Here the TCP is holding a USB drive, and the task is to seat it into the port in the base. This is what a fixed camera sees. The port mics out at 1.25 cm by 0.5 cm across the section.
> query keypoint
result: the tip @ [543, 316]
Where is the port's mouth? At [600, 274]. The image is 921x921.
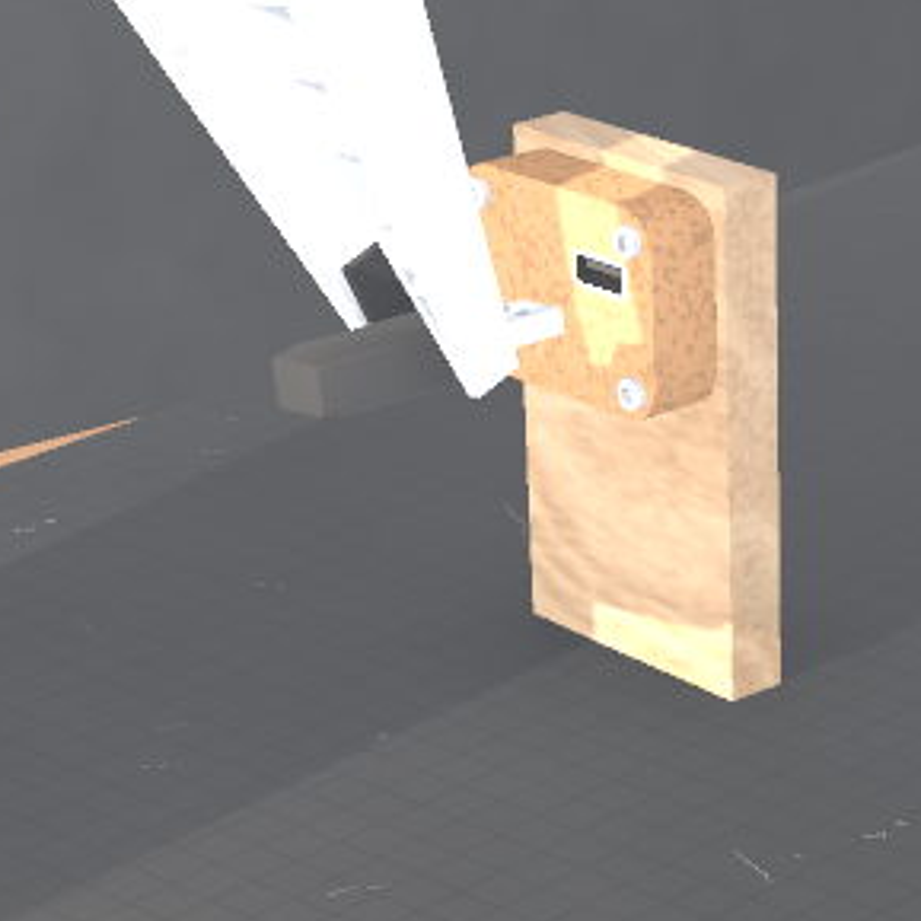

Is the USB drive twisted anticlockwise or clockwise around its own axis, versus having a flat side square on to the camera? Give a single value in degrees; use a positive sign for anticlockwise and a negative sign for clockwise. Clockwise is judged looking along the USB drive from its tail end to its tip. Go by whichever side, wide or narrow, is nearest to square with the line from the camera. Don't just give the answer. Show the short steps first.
Across its tip, its midline runs from [541, 303] to [544, 329]
Square to the camera, that would run from [539, 303] to [546, 329]
So it's rolled about 15° clockwise
Answer: -15
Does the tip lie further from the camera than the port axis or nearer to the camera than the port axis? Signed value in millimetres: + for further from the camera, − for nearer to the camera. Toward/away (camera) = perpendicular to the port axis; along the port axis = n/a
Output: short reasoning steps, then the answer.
Tip at [543, 316], port at [600, 274]
Gap along the axis ≈ 23.3 mm
Pushed straight in, it lands at [650, 285]
Its miss has a component of 45.3 px nearer to the camera
Scale that way ≈ 3.53 px/mm
Offset = 45.3 / 3.53 = 12.8 mm
Answer: -12.8
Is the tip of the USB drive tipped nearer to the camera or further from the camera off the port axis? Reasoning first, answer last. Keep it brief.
Tip at [543, 316]
30 mm back along its center line: [393, 359]
If it were straight, that would be at [398, 357]
The difference has a component of 5.8 px further from the camera
At about 3.4 px/mm, that's 5.8 / 3.4 = 1.7 mm
Its tail end leans asin(1.7 / 30) = 3° that way, so its tip points nearer to the camera
Answer: Nearer
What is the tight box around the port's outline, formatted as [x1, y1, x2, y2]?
[576, 252, 623, 296]
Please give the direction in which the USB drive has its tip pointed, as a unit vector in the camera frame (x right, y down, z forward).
[0.81, -0.31, 0.50]
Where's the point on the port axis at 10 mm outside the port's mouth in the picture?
[554, 287]
